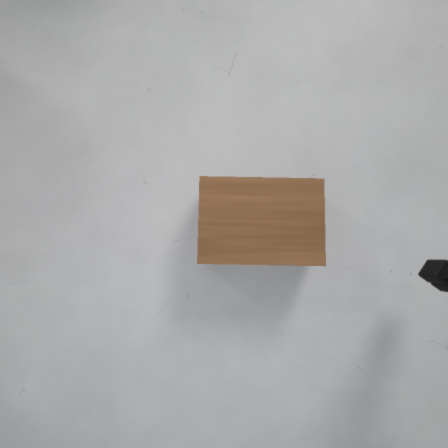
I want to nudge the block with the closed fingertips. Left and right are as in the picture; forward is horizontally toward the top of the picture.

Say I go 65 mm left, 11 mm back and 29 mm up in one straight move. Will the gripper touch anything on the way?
No.
